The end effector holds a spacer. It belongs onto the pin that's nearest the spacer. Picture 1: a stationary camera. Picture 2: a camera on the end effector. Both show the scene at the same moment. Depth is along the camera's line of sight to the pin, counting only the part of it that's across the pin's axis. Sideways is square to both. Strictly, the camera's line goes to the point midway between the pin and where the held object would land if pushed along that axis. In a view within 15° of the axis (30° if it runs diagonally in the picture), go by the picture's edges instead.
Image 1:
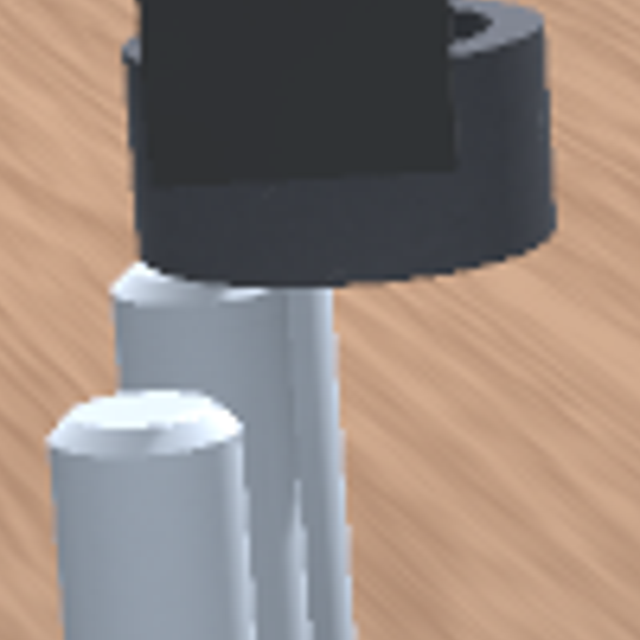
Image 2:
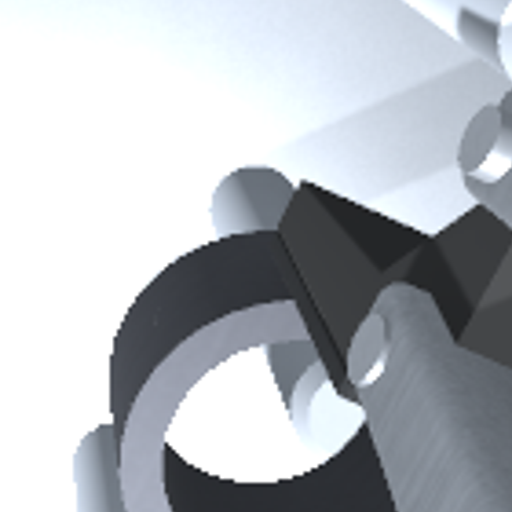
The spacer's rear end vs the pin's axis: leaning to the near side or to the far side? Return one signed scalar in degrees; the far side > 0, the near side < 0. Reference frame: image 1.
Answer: 1
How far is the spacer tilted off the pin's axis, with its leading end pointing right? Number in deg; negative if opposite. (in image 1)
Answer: 0
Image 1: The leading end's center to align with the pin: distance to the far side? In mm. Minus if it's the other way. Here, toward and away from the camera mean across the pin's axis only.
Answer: 1.0
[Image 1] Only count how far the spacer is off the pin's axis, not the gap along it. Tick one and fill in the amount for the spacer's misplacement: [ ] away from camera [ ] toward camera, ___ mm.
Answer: Toward camera, 1.0 mm
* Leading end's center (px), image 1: (347, 242)
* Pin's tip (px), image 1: (196, 264)
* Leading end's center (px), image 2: (261, 375)
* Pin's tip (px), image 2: (356, 415)
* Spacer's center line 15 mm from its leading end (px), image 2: (293, 462)
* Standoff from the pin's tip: 1.0 mm
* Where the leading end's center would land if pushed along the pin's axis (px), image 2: (259, 370)
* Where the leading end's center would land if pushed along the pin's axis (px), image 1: (347, 256)
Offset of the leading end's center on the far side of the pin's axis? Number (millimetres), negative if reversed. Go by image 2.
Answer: -8.3
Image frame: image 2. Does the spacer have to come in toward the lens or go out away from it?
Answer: out
